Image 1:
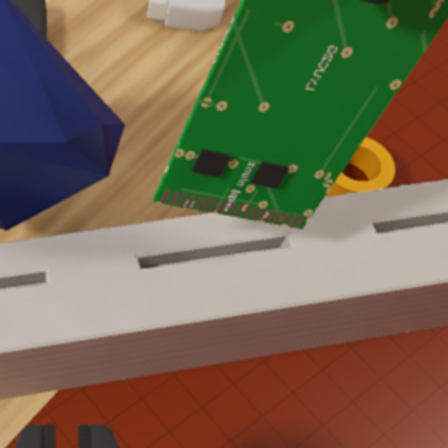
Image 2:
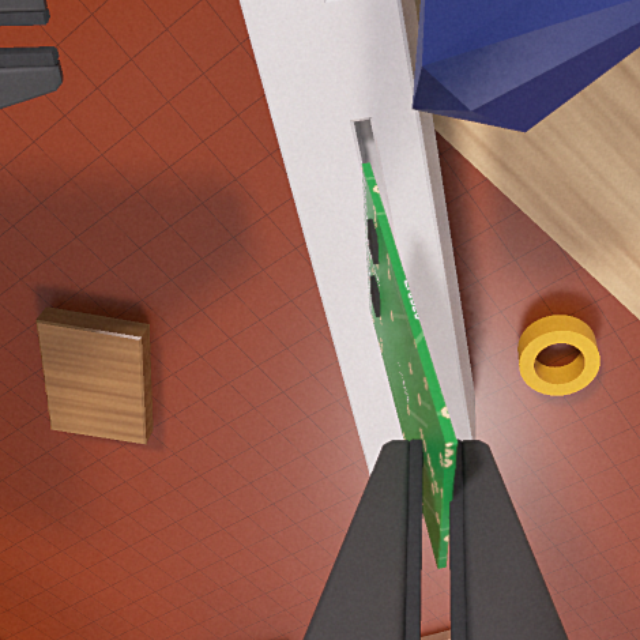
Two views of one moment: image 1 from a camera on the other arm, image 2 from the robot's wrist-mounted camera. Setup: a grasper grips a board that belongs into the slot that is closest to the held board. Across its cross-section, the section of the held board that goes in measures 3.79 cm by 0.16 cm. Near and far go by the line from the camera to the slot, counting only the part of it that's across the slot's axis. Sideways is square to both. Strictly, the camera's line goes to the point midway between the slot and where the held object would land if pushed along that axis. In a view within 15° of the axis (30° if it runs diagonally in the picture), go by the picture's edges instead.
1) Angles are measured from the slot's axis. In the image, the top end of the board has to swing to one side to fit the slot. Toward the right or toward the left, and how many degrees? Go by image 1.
Toward the left, 6°
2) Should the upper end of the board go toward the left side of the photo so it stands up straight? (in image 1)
Yes
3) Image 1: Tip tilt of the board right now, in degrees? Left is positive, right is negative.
+6°
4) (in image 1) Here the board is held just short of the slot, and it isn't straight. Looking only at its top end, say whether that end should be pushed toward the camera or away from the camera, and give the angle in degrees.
Toward the camera, 20°
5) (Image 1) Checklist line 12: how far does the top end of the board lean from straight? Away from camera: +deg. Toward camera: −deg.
20°
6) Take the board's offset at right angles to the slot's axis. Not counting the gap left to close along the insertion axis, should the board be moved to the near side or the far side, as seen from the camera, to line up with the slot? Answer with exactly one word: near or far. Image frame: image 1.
far
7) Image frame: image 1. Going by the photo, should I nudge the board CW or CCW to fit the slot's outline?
Nudge it 9° CCW.
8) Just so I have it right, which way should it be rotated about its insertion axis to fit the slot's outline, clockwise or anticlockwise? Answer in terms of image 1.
Anticlockwise
